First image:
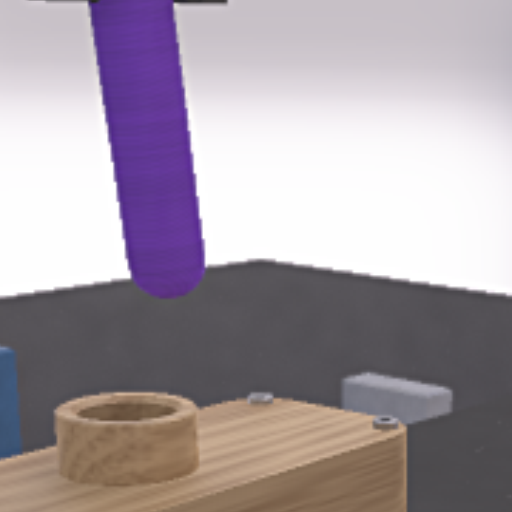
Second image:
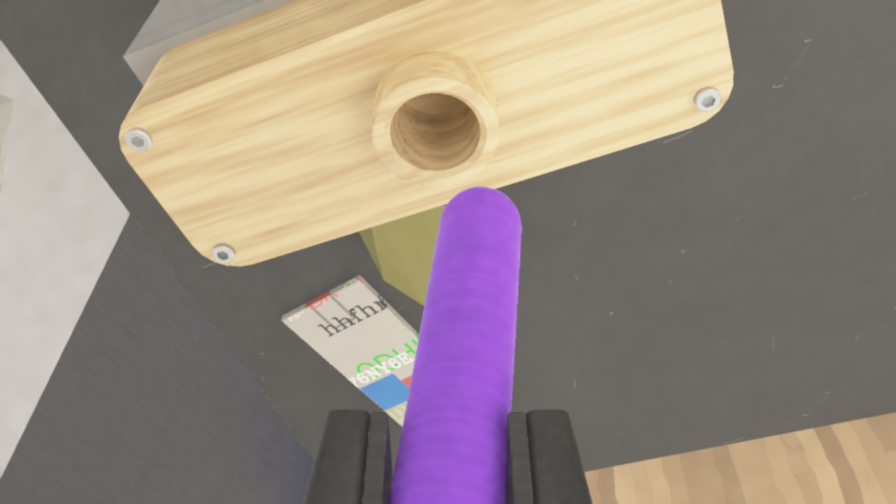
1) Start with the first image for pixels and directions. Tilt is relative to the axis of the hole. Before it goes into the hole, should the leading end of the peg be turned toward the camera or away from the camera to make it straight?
toward
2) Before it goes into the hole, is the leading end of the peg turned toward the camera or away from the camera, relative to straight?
away
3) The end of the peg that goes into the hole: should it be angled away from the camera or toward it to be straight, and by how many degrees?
Toward the camera, 2°
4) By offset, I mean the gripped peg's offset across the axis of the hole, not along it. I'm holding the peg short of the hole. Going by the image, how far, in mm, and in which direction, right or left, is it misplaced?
8.1 mm, right
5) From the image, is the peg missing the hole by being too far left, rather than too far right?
No
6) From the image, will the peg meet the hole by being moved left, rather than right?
Yes
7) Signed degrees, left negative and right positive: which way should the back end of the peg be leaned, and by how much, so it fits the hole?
+6°
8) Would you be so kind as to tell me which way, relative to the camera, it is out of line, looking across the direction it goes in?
Away from the camera
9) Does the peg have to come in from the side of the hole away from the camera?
Yes
